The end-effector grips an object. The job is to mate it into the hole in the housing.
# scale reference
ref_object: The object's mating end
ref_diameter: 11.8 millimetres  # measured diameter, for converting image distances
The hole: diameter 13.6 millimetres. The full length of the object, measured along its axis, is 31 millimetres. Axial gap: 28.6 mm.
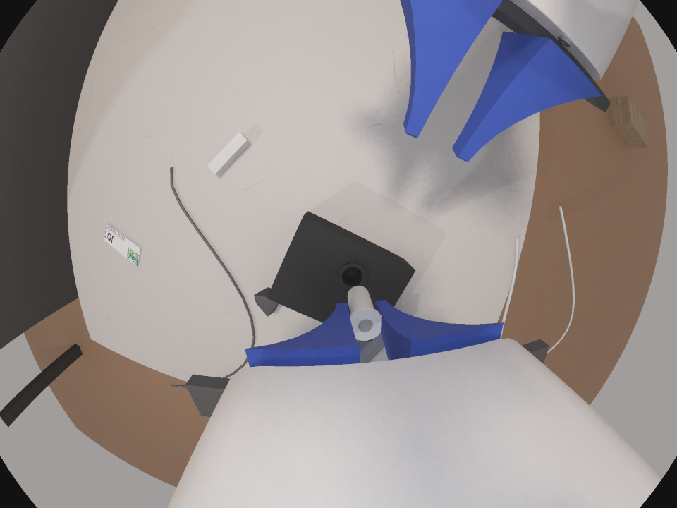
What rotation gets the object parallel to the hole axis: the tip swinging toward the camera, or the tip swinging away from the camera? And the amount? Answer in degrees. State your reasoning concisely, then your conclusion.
If it were straight, the object would be seen about 26° from end-on
It's seen about 26° from end-on
Its tail end leans 26 - 26 = 0°
Final answer: 0°
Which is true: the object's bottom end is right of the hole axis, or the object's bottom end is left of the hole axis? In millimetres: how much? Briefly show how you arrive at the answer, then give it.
Tip at (358, 295), hole at (352, 277)
Gap along the axis ≈ 28.6 mm
Pushed straight in, it lands at (353, 277)
Its miss has a component of 1.1 px right
Scale that way ≈ 1.53 px/mm
Offset = 1.1 / 1.53 = 0.7 mm
Final answer: Right, 0.7 mm
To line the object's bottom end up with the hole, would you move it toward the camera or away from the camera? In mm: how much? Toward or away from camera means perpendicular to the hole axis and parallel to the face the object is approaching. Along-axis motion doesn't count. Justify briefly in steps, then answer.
Tip at (358, 295), hole at (352, 277)
Gap along the axis ≈ 28.6 mm
Pushed straight in, it lands at (353, 277)
Its miss has a component of 0.5 px away from the camera
Scale that way ≈ 1.43 px/mm
Offset = 0.5 / 1.43 = 0.3 mm
Final answer: Toward, 0.3 mm
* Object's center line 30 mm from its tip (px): (365, 324)
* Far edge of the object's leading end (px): (360, 304)
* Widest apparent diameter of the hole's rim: 21 px
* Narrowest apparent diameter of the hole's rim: 19 px
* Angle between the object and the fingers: 4°
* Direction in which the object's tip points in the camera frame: [-0.03, -0.26, 0.96]
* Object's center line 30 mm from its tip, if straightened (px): (365, 324)
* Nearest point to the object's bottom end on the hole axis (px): (356, 295)
